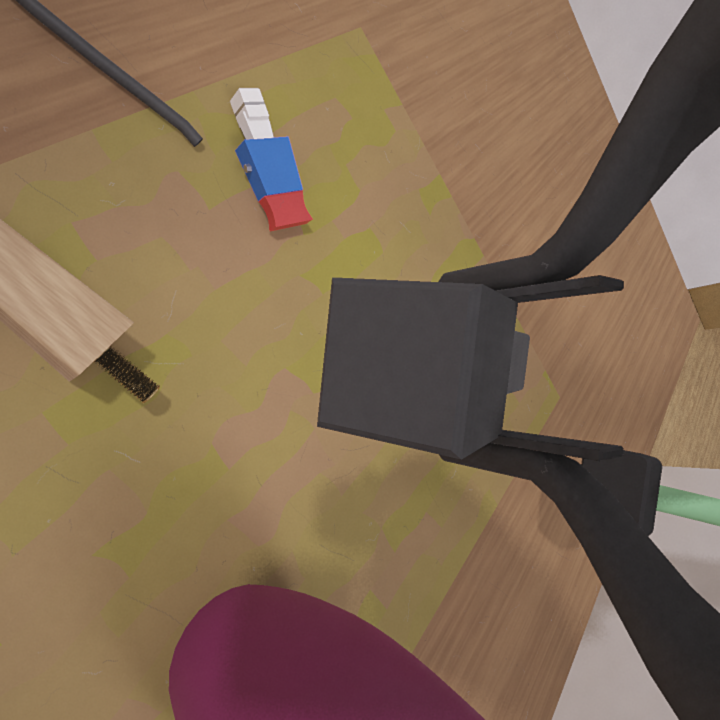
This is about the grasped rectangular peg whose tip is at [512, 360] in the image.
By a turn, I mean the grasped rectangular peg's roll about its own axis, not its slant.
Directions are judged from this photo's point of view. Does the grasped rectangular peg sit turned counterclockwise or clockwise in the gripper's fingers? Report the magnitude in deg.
Clockwise, 7°
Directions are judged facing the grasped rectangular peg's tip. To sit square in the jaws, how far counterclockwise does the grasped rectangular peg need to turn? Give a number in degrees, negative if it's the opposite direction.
-7
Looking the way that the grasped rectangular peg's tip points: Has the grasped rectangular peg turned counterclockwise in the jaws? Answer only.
No
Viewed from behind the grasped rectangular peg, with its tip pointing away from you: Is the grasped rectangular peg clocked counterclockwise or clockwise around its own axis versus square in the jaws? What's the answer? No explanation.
Clockwise
